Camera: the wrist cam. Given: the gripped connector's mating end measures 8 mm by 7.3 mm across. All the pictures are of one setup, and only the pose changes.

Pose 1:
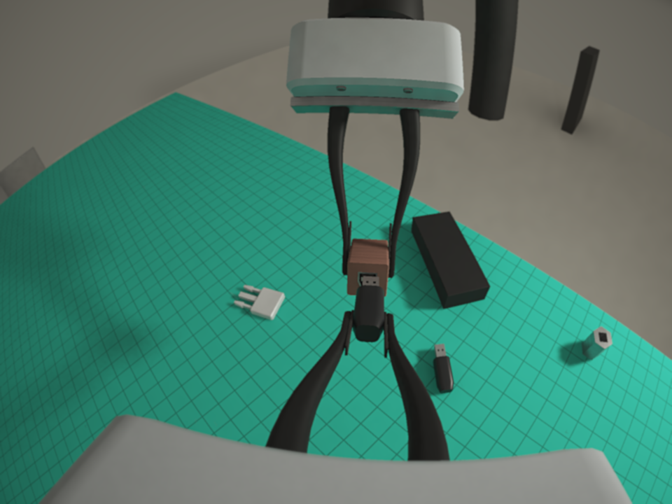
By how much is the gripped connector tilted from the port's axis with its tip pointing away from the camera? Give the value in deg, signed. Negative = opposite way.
0.0
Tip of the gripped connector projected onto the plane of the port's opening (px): (371, 280)

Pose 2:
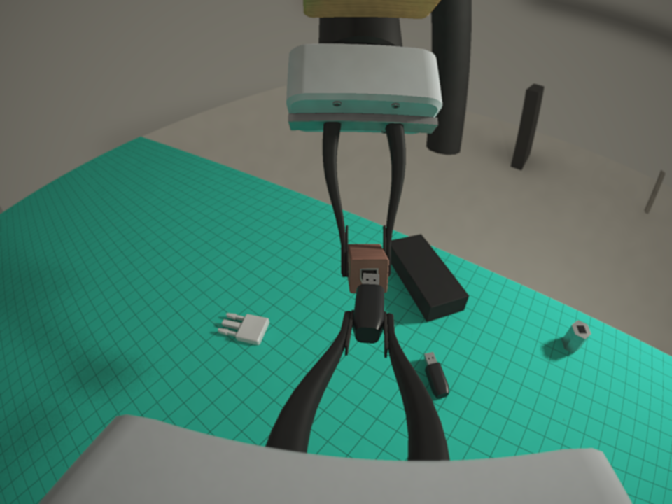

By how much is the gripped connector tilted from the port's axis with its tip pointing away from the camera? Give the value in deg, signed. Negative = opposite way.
-9.9
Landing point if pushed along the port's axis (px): (368, 271)
